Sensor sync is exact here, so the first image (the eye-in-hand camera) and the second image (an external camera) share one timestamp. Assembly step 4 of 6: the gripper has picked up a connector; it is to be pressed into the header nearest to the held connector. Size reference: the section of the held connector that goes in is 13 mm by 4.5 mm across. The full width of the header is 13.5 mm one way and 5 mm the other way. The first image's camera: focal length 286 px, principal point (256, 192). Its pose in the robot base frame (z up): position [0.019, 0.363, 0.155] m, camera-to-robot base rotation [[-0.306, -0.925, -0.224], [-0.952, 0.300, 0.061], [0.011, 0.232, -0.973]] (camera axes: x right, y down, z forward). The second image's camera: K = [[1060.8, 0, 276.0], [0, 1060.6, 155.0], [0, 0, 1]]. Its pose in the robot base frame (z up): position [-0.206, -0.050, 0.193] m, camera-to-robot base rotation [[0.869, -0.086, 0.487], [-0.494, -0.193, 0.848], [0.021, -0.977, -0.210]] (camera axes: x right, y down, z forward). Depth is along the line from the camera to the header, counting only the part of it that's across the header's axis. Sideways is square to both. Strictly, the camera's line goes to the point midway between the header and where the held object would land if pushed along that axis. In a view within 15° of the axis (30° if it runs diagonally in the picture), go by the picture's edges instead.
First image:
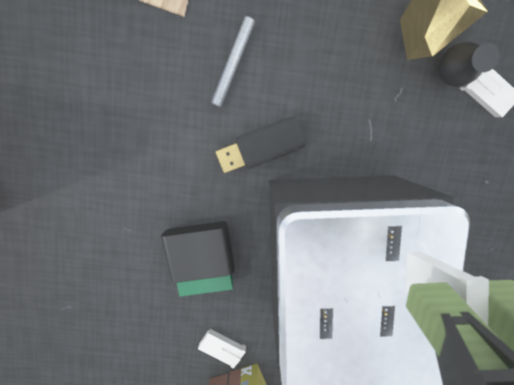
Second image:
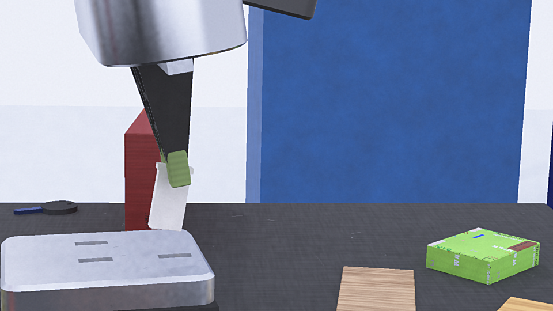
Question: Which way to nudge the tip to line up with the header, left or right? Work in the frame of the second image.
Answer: right
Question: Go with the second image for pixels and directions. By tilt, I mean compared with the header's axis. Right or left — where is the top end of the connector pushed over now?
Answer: It is pushed over to the right.
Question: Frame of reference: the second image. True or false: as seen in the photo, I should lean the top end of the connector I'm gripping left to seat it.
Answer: True
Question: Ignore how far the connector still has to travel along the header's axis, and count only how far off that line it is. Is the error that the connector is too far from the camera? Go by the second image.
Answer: No
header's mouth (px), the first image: (393, 243)
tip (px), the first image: (413, 271)
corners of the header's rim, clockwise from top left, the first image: (387, 226), (402, 225), (399, 261), (385, 261)
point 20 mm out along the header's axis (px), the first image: (426, 272)
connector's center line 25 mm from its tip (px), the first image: (473, 308)
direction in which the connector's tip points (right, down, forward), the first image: [-0.01, -0.07, 1.00]
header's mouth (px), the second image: (174, 255)
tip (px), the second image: (164, 228)
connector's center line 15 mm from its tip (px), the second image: (170, 192)
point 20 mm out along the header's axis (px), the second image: (174, 208)
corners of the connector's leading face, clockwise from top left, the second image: (147, 225), (179, 228), (181, 231), (149, 228)
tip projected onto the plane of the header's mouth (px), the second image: (164, 256)
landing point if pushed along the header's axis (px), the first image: (395, 254)
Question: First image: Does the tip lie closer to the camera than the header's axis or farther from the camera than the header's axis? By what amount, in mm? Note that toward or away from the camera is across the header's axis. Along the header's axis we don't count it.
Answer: farther, 3.6 mm
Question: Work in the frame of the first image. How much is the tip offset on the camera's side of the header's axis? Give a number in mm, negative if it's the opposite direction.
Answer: -3.6
